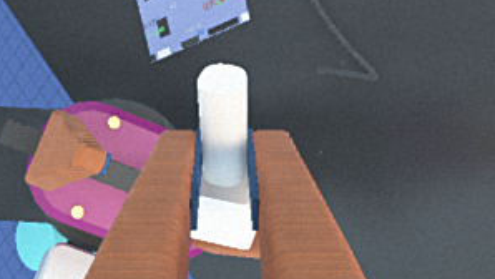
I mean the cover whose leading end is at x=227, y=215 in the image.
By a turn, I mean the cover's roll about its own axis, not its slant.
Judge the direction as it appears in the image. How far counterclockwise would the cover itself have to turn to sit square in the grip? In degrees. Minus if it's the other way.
18
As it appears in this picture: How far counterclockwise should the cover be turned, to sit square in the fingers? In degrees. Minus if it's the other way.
18
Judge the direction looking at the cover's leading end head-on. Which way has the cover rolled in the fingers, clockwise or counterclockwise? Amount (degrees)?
18 degrees counterclockwise
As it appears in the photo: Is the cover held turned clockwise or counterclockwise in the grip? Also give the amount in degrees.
18 degrees clockwise
